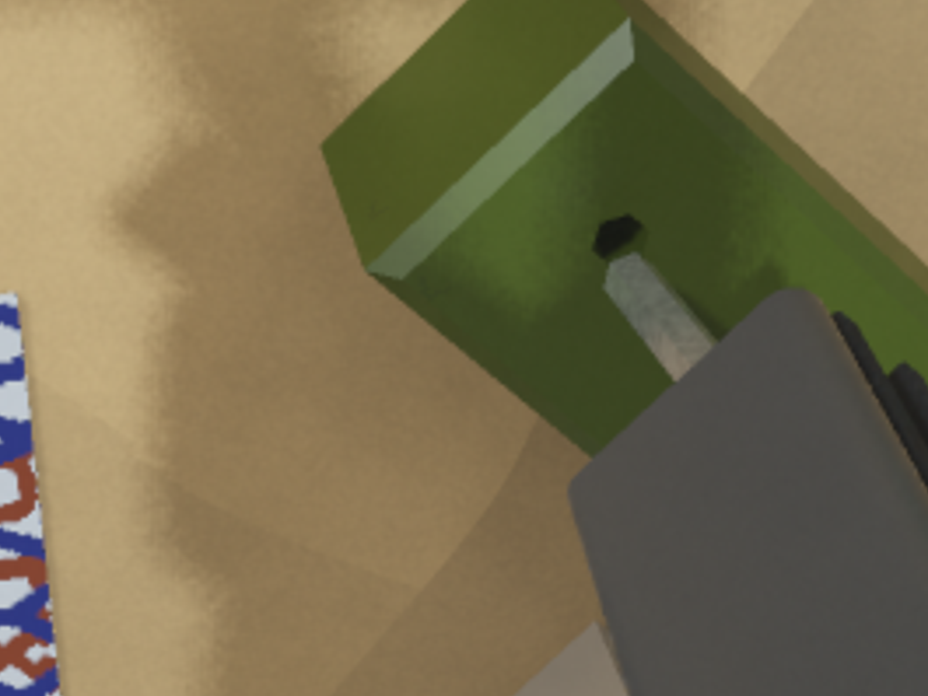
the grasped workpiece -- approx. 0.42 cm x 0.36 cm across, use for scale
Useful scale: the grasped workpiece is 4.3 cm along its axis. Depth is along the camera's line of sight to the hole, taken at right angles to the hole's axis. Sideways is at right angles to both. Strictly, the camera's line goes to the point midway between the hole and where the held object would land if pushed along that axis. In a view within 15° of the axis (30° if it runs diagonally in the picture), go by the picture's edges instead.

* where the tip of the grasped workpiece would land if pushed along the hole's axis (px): [612, 248]
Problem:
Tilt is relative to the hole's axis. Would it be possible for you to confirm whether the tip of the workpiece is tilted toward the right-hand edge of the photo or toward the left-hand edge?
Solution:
It is tilted toward the left-hand edge.
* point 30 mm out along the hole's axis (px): [745, 449]
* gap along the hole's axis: 4.5 mm
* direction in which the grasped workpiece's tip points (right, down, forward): [-0.14, -0.37, 0.92]
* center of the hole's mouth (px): [620, 240]
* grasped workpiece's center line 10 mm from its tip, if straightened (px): [666, 341]
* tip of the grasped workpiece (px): [628, 275]
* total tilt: 5°
